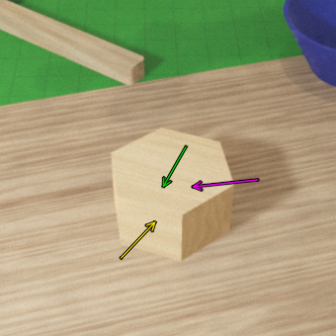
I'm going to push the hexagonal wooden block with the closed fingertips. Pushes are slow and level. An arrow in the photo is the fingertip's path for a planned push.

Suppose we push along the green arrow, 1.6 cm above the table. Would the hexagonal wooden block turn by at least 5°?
Yes.
